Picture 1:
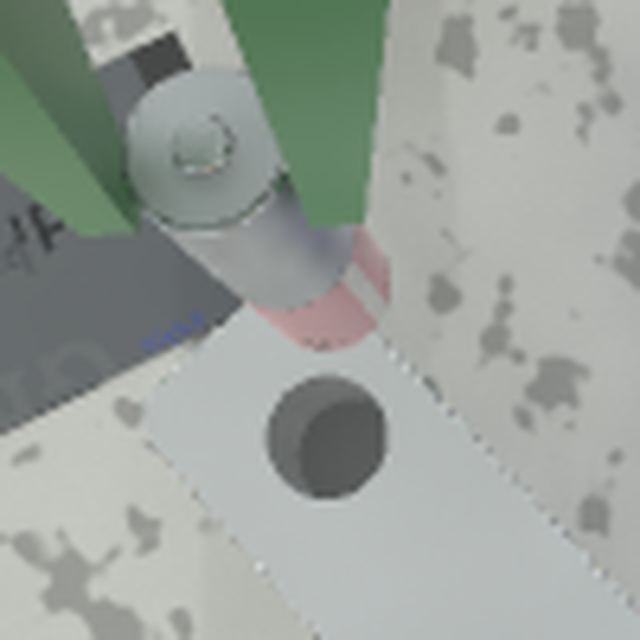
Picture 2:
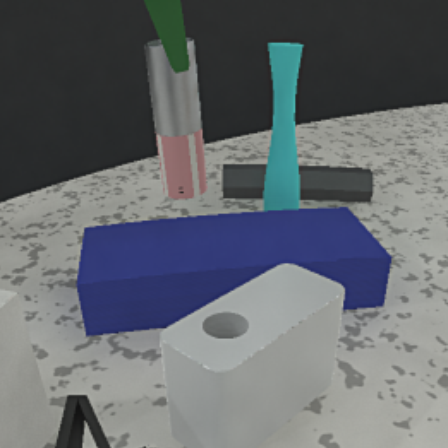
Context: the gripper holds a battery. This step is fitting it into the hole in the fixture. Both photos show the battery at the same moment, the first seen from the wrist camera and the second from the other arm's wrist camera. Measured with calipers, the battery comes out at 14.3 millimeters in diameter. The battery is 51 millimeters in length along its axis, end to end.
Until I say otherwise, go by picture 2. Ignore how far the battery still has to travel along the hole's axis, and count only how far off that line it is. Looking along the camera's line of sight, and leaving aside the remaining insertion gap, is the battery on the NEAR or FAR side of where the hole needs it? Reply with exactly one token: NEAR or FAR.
FAR
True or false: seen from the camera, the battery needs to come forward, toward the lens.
True
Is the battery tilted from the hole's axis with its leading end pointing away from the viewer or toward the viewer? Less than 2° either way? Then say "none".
Away
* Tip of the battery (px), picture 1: (328, 287)
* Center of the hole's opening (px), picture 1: (326, 436)
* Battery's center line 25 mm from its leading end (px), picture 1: (276, 228)
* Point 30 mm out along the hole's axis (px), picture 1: (298, 416)
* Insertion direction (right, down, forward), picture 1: [0.08, 0.27, 0.96]
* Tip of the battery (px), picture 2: (185, 190)
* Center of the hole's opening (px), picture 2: (225, 325)
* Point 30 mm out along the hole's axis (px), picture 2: (224, 252)
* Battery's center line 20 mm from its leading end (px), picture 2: (179, 133)
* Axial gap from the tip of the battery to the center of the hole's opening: 50.7 mm
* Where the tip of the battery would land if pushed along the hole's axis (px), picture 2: (192, 317)
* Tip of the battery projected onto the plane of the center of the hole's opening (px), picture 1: (369, 349)
